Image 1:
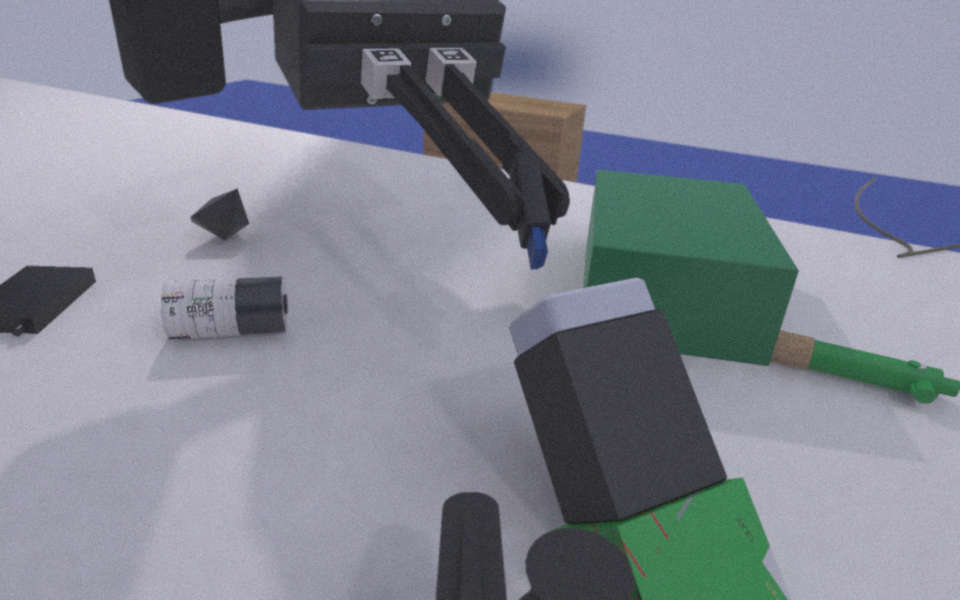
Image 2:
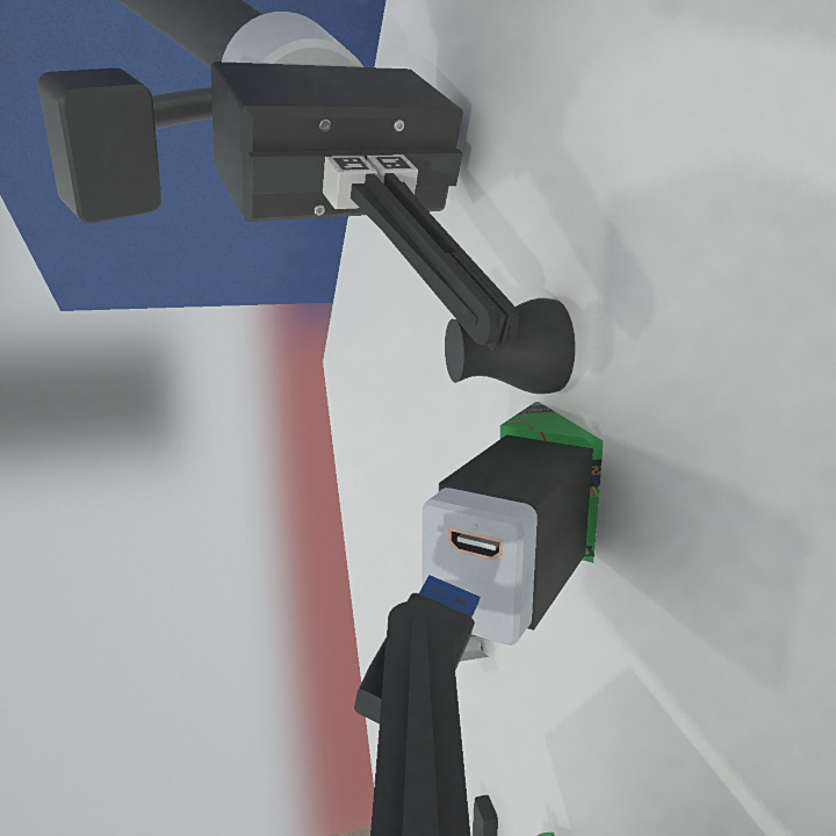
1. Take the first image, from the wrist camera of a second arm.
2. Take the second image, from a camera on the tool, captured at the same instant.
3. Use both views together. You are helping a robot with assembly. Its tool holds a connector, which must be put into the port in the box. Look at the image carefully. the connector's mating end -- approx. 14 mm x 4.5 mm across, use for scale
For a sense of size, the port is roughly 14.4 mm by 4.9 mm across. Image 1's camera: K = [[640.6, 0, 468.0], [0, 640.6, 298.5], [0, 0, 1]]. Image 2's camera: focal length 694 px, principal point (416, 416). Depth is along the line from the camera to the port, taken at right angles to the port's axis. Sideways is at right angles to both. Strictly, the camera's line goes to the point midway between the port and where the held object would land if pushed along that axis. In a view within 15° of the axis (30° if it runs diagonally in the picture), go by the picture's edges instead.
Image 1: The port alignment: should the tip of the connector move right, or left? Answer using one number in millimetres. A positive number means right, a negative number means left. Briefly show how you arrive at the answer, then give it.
Tip at (539, 260), port at (546, 307)
Gap along the axis ≈ 17.1 mm
Pushed straight in, it lands at (555, 307)
Its miss has a component of 9.6 px right
Scale that way ≈ 3.07 px/mm
Offset = 9.6 / 3.07 = 3.1 mm
Final answer: -3.1
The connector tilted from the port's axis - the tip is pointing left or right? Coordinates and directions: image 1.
Left
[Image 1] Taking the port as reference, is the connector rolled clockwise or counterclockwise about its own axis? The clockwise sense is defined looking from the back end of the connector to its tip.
Clockwise
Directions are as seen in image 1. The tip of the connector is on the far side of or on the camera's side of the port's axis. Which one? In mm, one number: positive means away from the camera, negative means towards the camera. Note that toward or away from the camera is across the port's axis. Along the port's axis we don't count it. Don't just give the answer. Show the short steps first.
Image 1: tip at (539, 260), port at (546, 307)
Image 2: tip at (453, 591), port at (474, 544)
Let g be the gap along the axis, d the offset away from image 1's camera, and s the offset to the right in image 1
s ≈ 3.1 mm
In image 1 it looks 16.0 mm out along the axis: 0.98 g - 0.2 d = 16.0
In image 2 it looks 4.5 mm across the axis (down is positive): 0.99 d + 0.12 s = 4.5
Solving: g = 17.2 mm, d = 4.2 mm
Final answer: 4.2
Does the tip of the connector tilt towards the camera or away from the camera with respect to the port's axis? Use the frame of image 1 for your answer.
Towards
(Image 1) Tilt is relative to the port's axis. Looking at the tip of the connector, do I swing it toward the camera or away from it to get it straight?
Away
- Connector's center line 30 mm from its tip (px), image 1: (526, 186)
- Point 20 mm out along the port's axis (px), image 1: (527, 252)
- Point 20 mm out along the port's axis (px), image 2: (441, 577)
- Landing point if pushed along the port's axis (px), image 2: (480, 562)
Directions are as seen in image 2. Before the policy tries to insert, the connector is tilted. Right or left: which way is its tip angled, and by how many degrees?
Left, 12 degrees
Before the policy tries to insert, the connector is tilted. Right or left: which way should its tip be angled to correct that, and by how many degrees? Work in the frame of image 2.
Right, 12 degrees
